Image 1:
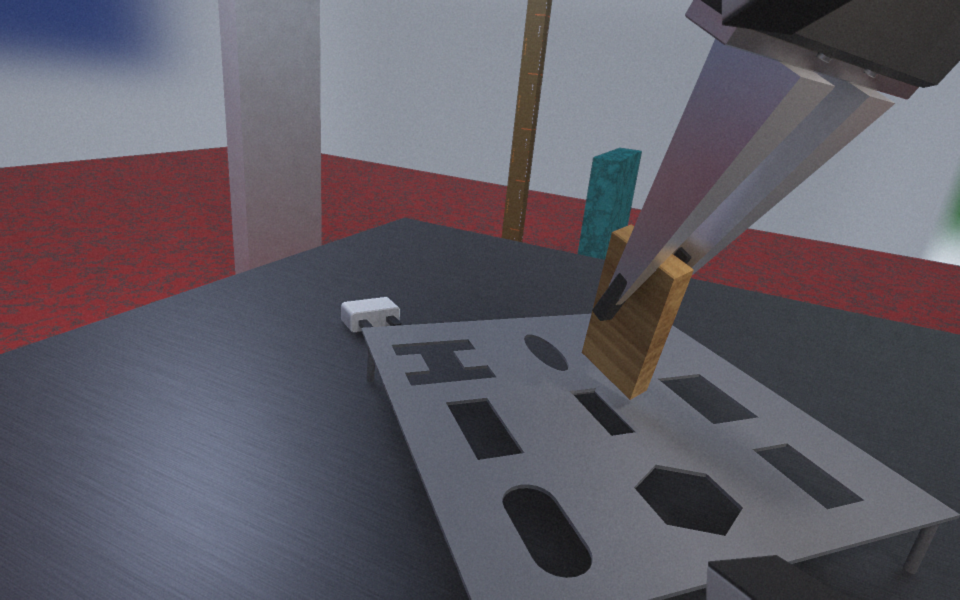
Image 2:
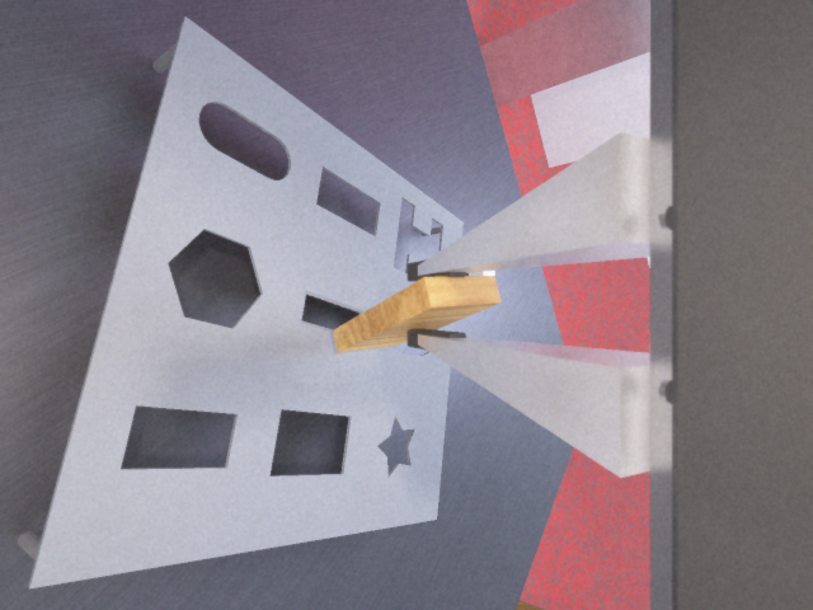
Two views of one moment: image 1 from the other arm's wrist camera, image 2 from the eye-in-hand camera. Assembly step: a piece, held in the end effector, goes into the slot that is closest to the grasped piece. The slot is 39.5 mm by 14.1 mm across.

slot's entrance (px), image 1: (603, 410)
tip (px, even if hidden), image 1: (613, 371)
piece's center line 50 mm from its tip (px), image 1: (635, 302)
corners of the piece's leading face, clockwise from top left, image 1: (583, 353), (597, 346), (644, 390), (629, 399)
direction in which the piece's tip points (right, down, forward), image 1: [-0.05, 0.73, 0.68]
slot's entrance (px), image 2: (333, 316)
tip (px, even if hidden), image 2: (366, 338)
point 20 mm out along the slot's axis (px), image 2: (360, 314)
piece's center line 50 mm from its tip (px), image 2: (420, 312)
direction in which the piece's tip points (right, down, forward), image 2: [-0.55, 0.29, 0.79]
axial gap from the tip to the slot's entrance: 15.3 mm
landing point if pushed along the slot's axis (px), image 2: (346, 338)
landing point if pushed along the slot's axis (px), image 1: (608, 396)
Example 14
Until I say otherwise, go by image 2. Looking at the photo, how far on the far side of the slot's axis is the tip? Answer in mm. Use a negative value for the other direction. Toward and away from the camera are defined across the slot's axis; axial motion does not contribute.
8.6
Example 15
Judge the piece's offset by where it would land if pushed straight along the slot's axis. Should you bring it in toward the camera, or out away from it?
In toward the camera
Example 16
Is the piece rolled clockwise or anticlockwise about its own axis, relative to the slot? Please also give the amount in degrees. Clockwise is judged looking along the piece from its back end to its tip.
anticlockwise, 15°
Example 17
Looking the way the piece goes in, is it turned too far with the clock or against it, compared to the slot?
Against it
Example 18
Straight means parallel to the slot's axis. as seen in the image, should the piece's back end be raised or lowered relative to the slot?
it should be lowered.
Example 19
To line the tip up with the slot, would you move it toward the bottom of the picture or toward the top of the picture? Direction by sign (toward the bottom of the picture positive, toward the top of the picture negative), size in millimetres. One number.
-12.6
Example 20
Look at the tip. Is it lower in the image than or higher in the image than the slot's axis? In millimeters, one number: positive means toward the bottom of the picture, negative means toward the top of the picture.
12.6
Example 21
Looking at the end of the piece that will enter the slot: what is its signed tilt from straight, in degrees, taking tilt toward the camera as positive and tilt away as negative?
-17°
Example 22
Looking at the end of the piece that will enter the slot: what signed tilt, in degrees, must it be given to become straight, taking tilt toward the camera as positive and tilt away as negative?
17°
